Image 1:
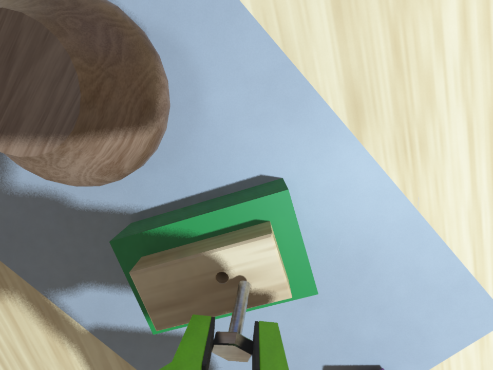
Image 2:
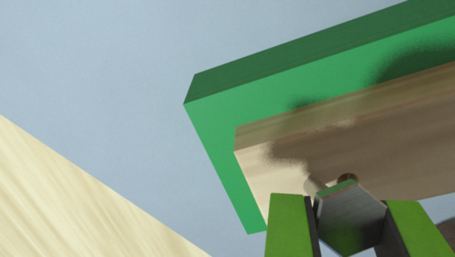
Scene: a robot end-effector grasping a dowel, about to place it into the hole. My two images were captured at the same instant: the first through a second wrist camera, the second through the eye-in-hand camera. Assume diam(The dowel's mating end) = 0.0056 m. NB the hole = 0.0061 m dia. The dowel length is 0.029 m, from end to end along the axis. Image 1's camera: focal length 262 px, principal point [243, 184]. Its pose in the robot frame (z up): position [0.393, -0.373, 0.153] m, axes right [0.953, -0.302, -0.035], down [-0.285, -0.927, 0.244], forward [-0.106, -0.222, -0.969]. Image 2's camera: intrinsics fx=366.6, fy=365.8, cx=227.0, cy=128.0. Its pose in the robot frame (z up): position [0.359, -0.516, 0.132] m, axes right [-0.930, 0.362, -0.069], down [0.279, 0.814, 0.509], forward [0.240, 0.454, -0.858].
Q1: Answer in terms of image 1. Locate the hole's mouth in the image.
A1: [222, 277]
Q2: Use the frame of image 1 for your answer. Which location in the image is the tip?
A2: [244, 284]
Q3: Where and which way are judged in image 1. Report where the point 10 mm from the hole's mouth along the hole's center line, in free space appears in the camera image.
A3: [219, 291]
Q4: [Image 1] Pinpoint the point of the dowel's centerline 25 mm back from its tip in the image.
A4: [233, 341]
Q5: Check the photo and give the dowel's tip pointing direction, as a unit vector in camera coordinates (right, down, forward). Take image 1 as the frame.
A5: [0.18, -0.61, 0.77]
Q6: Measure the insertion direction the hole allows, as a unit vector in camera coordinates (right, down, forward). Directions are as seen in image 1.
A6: [0.03, -0.24, 0.97]
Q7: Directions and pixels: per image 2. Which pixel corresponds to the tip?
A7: [312, 186]
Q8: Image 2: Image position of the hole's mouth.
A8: [347, 181]
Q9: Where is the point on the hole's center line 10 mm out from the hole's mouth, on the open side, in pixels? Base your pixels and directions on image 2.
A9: [355, 204]
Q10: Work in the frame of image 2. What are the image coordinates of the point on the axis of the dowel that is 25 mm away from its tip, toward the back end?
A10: [343, 215]
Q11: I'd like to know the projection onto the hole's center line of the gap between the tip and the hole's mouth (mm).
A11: 3.1 mm
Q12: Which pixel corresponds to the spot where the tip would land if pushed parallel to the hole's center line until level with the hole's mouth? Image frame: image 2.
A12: [311, 179]
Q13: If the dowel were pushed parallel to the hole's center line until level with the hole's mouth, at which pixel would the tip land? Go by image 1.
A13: [244, 280]
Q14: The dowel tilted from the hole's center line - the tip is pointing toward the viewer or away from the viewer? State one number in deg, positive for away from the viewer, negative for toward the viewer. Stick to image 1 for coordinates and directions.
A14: -24.6
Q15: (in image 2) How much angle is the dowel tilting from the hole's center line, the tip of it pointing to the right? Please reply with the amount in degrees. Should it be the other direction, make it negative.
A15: -14.5
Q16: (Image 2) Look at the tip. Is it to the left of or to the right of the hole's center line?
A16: Left
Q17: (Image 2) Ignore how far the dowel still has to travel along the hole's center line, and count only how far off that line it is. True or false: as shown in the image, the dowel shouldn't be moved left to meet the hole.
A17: True
